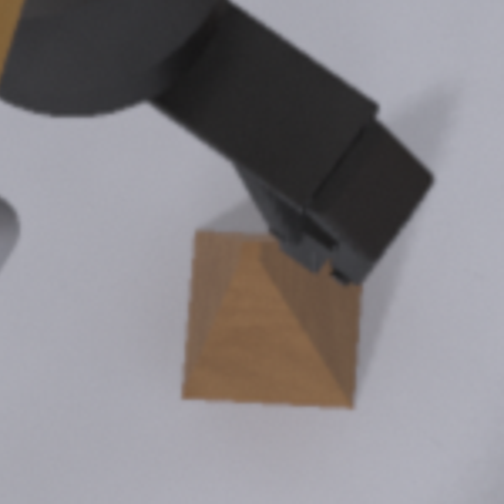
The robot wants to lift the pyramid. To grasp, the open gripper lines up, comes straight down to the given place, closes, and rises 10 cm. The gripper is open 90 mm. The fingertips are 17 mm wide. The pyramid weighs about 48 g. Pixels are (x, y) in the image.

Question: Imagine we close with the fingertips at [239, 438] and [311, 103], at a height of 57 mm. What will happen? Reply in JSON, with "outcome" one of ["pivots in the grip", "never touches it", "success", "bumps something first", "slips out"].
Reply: {"outcome": "success"}
